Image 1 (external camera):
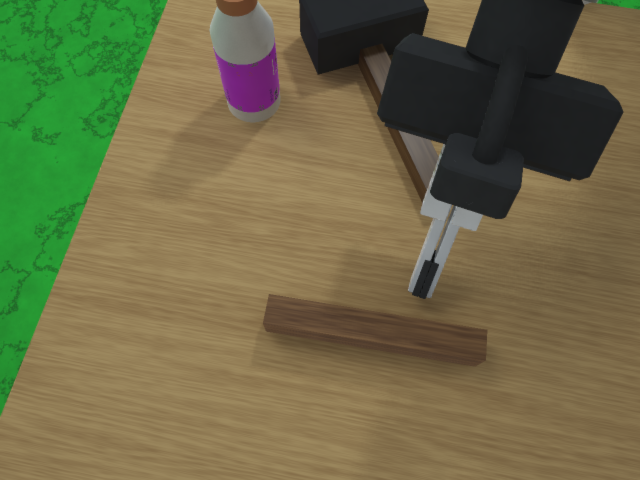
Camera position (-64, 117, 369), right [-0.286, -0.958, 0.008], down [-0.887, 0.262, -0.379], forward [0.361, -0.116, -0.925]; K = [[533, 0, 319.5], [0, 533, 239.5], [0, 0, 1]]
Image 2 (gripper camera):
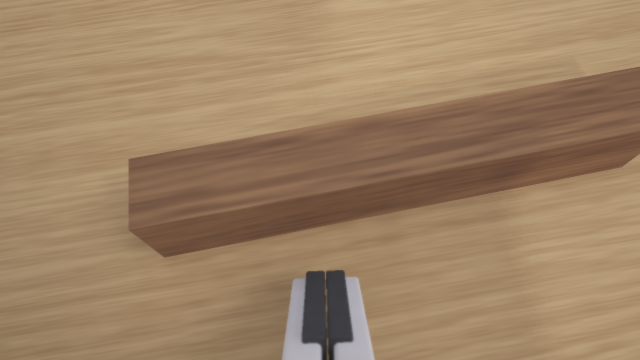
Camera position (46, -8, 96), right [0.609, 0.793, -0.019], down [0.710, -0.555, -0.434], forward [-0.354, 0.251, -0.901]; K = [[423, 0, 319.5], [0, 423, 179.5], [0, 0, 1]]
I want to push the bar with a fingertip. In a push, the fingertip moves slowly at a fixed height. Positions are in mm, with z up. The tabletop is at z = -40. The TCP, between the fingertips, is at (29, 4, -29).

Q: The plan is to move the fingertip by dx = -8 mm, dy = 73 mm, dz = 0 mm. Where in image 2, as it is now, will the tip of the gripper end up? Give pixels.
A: (481, 148)

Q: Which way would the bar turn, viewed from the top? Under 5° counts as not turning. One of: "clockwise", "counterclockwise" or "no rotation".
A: counterclockwise

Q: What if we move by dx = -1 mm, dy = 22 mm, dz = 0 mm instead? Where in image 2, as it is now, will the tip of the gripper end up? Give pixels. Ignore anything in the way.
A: (382, 254)

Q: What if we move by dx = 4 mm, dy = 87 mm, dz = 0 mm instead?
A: (539, 150)
